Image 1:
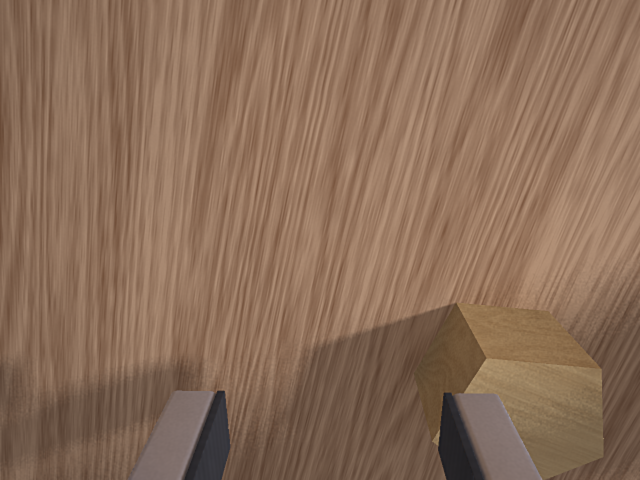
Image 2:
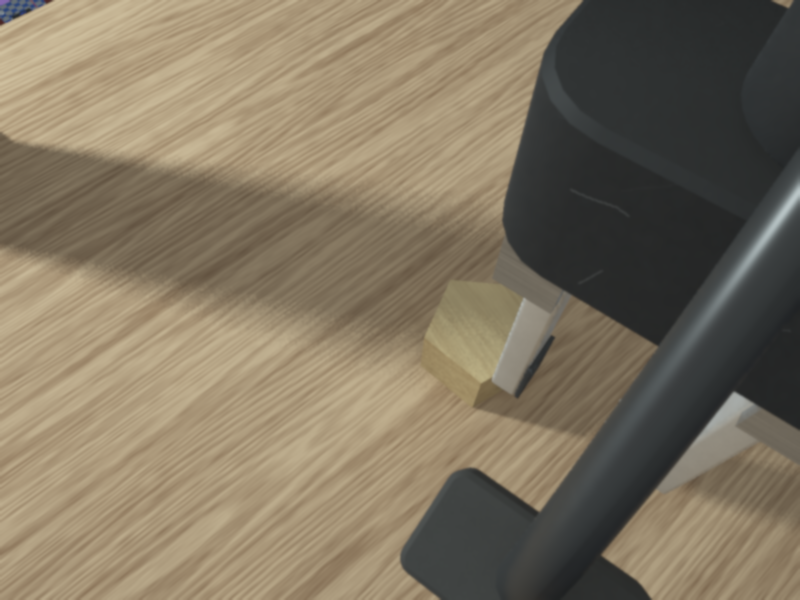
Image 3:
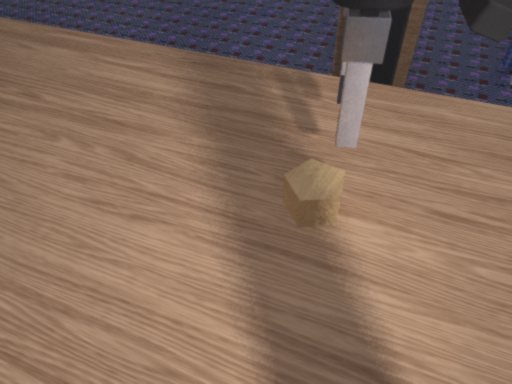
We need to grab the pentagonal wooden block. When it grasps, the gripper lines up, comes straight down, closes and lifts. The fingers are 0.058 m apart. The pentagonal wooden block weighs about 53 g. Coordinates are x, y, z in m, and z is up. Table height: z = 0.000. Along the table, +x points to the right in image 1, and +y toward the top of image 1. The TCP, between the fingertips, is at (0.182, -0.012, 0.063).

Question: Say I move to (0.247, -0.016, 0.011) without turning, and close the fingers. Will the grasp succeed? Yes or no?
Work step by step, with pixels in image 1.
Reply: Open fingertips: (426, 334) and (580, 334)
Their height above the table: 0.011 m
Way in: clear.
The fingers overlap it by 0.027 m from their tips.
Width at the pads: 0.046 m
Once gripped, the pads press on it about 20° from head-on.
Weight: about 53 g
Center of mass: (504, 390), 0.020 m horizontally from the middle of where it's gripped
The pads can hold that.
Answer: Yes

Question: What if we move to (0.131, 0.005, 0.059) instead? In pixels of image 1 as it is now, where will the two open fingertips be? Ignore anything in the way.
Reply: (41, 353) and (252, 355)

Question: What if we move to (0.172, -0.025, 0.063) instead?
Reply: (197, 454) and (401, 456)

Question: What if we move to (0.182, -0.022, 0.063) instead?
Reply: (230, 446) and (437, 448)

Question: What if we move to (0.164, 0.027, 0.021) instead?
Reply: (194, 234) and (367, 234)

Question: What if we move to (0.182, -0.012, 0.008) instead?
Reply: (258, 319) and (408, 320)

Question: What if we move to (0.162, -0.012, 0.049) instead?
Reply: (172, 386) and (363, 387)
